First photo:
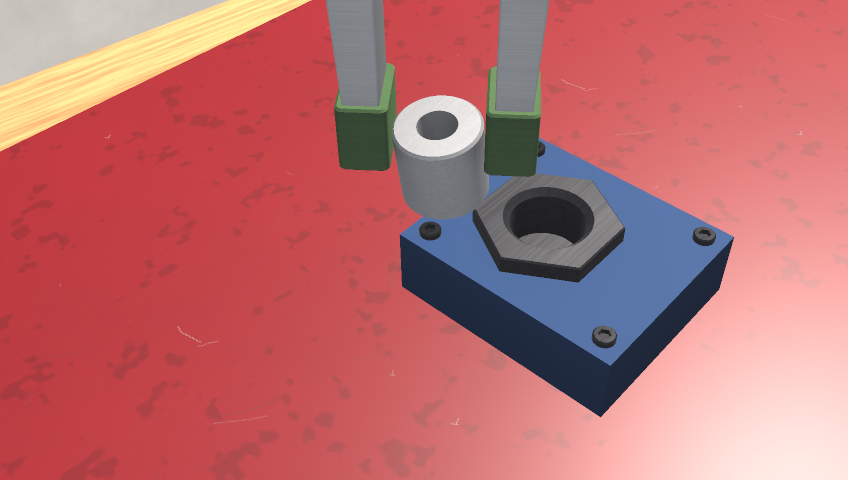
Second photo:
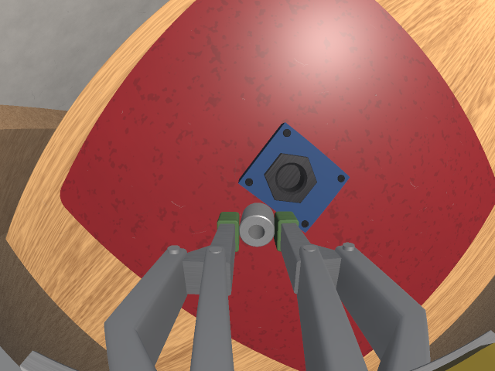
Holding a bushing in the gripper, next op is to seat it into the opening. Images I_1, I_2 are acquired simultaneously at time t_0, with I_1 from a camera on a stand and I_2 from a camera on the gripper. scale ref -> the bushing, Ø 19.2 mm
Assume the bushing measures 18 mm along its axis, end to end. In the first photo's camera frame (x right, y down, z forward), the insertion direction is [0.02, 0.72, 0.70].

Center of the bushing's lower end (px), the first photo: (445, 186)
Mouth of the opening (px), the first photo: (548, 217)
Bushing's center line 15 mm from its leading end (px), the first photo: (438, 137)
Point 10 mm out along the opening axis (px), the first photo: (551, 186)
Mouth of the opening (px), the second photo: (291, 178)
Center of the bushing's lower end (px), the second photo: (257, 217)
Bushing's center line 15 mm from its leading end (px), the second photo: (256, 229)
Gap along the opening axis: 25.6 mm
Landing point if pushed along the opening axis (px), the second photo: (256, 206)
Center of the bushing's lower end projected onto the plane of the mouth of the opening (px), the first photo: (445, 267)
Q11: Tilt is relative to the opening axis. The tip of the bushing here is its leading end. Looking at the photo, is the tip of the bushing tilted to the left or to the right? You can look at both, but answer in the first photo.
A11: To the right.
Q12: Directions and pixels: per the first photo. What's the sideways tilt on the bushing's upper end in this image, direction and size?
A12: Left, 5°
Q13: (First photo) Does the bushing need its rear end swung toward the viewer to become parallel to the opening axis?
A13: No
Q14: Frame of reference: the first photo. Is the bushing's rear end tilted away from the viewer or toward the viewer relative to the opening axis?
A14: Toward
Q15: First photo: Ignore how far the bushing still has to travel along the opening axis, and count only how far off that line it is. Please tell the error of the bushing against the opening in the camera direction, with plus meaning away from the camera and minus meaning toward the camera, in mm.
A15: -19.6 mm
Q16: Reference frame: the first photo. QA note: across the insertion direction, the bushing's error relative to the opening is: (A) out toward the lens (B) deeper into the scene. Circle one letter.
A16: A
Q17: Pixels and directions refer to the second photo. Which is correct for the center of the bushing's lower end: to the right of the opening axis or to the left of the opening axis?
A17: Left
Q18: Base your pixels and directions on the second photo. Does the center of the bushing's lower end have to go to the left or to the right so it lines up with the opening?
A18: Right
